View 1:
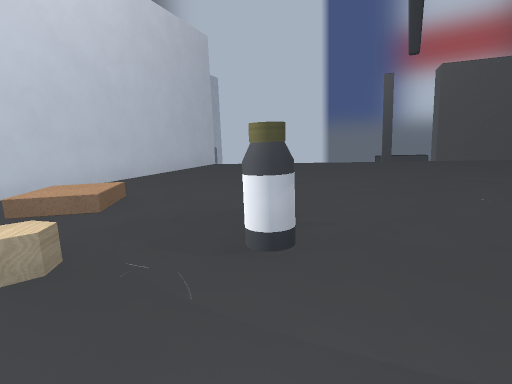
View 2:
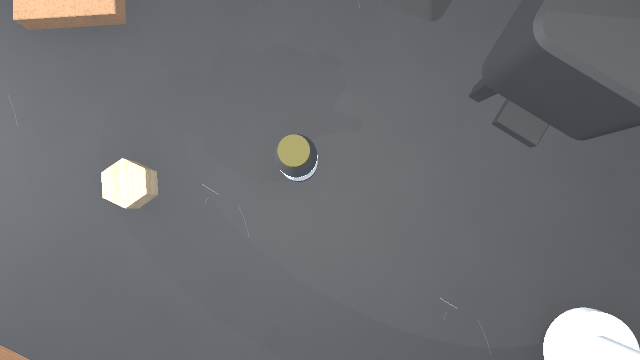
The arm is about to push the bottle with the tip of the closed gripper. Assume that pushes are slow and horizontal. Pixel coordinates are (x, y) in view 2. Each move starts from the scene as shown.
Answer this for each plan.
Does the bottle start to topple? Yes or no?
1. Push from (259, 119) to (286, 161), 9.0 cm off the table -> Yes
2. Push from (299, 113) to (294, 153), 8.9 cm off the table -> Yes
